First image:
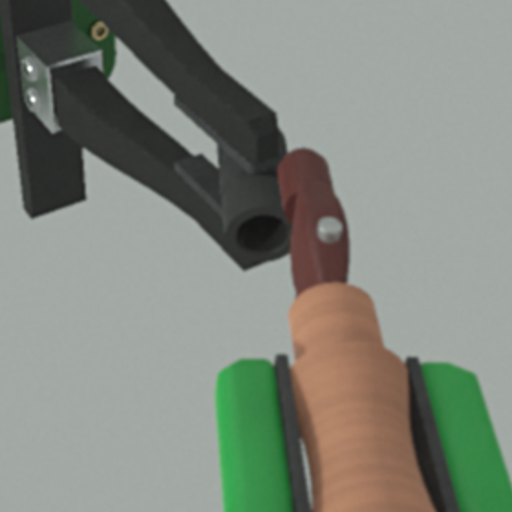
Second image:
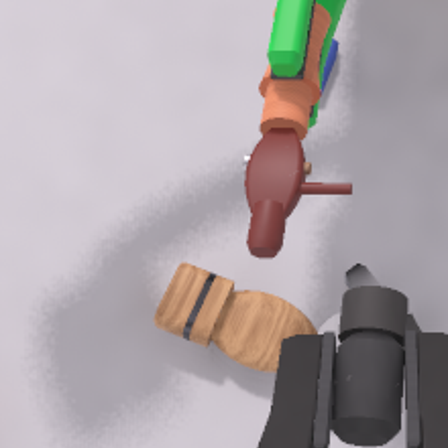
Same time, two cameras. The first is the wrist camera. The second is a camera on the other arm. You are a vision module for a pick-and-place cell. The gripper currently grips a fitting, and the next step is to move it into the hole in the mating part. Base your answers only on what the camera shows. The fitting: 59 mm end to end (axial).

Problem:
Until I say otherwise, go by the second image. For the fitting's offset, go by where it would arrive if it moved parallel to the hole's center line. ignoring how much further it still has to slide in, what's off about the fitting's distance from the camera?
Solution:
it's too far

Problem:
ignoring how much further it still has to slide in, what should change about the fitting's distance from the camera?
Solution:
make it closer

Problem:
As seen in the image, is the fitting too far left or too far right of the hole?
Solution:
Too far left

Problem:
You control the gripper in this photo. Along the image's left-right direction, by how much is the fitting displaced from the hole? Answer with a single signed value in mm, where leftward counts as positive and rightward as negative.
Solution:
+21.7 mm
